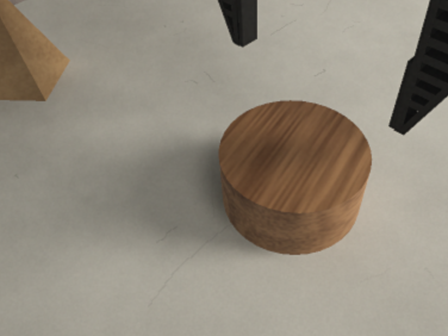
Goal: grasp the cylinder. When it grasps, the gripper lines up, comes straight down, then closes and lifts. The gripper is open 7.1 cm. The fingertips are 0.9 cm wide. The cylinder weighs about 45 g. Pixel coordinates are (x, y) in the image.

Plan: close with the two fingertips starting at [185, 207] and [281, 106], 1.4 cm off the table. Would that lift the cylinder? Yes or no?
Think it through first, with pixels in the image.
Way in: clear.
The fingers overlap it by 1.4 cm from their tips.
They meet a corner or a slope.
That's too steep for friction to hold.
Answer: No
